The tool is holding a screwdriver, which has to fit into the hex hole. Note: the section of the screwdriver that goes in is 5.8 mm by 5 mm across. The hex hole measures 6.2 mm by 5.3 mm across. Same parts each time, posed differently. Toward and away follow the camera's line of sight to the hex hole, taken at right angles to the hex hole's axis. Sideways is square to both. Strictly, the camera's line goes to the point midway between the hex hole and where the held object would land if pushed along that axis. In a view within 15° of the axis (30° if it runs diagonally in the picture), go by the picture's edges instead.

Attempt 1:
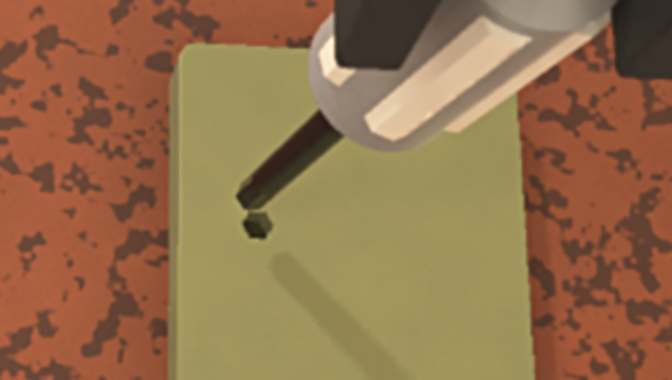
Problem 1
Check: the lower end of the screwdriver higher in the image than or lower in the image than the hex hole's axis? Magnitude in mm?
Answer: Higher, 2.1 mm

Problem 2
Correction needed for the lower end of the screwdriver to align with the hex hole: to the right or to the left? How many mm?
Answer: Right, 3.7 mm

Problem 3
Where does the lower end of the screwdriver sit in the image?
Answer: x=249, y=196

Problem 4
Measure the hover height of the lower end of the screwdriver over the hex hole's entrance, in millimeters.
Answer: 10.6 mm

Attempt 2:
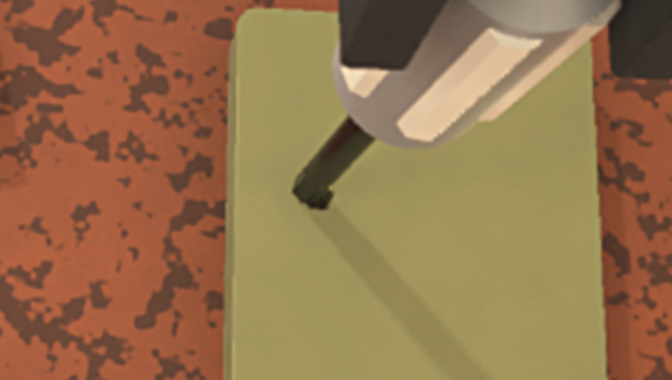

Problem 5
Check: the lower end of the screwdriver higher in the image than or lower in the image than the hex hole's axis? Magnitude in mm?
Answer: Higher, 0.6 mm

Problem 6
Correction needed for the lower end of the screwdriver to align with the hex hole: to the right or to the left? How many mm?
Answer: Right, 2.3 mm

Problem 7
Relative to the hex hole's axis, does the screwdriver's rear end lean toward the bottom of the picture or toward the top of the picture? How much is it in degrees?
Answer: Down, 1°

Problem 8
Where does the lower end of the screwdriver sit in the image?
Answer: x=305, y=189

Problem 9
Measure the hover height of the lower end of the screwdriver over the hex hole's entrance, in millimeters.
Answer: 0.8 mm

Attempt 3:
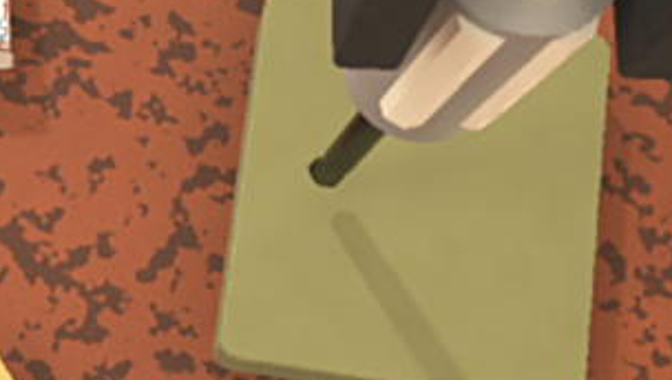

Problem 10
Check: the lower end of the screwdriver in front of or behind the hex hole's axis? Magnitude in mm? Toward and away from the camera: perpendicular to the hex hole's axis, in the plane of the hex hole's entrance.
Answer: In front, 3.0 mm

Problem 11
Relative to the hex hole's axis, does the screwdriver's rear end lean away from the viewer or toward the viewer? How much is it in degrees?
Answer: Toward, 1°

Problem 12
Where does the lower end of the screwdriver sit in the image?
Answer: x=327, y=174

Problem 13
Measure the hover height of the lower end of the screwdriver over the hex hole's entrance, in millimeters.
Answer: 7.0 mm

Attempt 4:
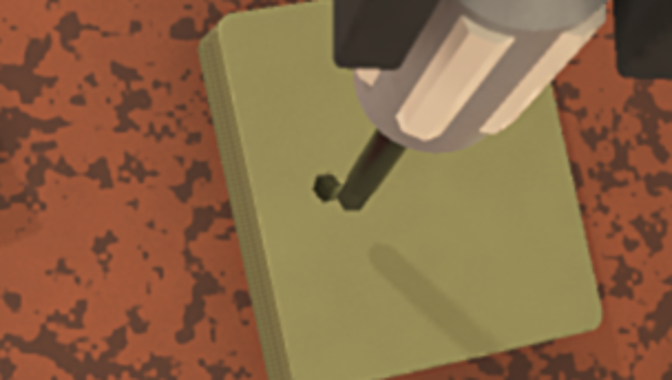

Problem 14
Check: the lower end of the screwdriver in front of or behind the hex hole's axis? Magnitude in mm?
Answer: In front, 2.1 mm

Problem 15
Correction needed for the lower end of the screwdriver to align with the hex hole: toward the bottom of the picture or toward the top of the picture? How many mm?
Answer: Up, 3.5 mm

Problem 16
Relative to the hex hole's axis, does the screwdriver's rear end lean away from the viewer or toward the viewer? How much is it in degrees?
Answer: Toward, 8°

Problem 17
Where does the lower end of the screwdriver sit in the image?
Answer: x=351, y=198

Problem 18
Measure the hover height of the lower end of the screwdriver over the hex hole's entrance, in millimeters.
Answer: 12.4 mm

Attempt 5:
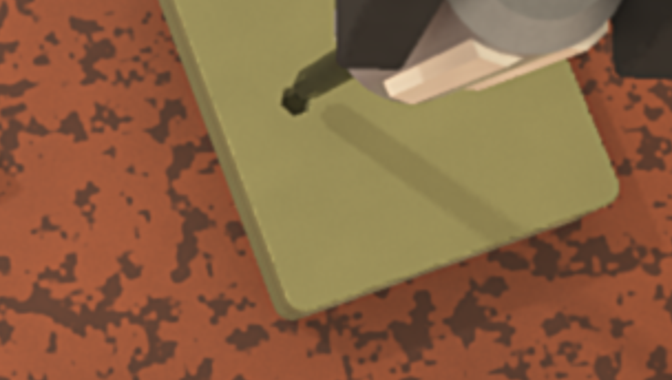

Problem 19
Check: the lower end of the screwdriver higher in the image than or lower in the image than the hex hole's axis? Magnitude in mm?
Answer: Higher, 1.0 mm

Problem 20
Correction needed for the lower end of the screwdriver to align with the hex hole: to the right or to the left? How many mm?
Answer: Left, 0.8 mm

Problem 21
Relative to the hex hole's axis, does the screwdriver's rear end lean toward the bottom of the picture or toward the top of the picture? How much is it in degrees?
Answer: Down, 9°

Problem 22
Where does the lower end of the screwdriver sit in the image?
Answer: x=307, y=85

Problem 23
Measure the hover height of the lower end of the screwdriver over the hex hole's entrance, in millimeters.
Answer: 6.0 mm

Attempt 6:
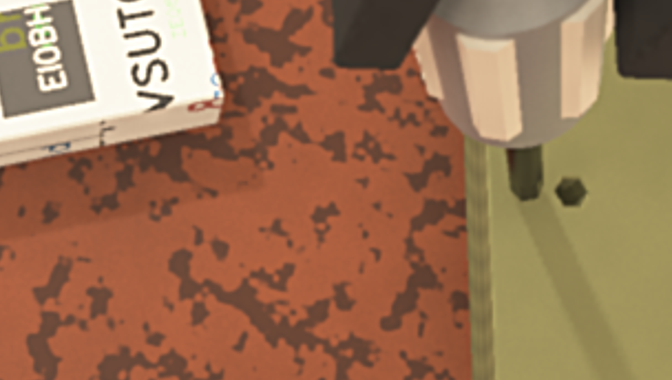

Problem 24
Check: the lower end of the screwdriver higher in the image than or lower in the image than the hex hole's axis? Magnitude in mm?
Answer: Higher, 0.4 mm

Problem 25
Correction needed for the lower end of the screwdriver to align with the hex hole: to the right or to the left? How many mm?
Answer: Right, 8.4 mm

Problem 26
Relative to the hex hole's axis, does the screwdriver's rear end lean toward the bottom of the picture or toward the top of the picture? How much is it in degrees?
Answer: Down, 1°

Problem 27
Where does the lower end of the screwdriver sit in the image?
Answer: x=527, y=187

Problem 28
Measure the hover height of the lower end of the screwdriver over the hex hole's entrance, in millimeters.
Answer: 1.0 mm

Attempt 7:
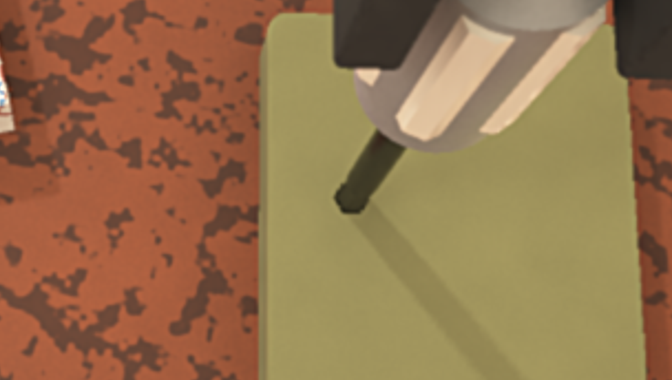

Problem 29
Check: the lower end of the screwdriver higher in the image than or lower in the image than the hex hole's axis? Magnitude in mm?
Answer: 0.0 mm

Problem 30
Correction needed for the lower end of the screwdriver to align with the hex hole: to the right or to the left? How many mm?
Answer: 0.0 mm

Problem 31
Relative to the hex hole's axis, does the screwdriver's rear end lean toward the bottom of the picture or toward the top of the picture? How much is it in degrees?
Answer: 0°

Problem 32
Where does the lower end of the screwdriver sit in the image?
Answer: x=351, y=198

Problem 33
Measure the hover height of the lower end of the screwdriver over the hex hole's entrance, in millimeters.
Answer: 0.2 mm

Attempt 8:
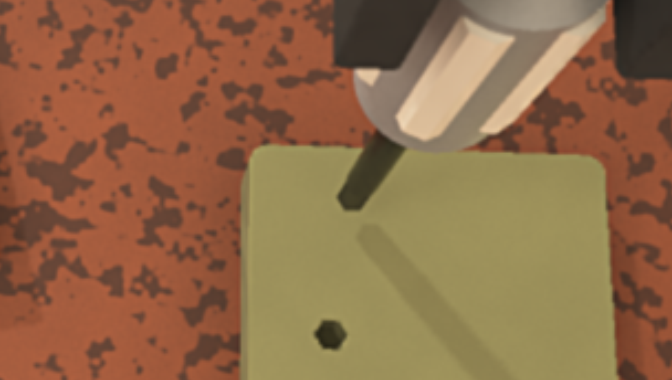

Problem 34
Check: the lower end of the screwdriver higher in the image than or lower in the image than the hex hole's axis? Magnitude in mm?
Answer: Higher, 24.0 mm

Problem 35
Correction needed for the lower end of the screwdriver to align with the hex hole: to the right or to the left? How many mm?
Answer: Left, 3.4 mm

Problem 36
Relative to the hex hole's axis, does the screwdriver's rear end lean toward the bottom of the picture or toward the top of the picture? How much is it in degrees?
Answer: 0°

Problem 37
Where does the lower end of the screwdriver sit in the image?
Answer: x=351, y=198

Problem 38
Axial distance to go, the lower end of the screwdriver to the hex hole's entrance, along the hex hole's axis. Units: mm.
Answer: Unclear when looking along the axis: probably 3 to 27 mm. A side view would settle it.
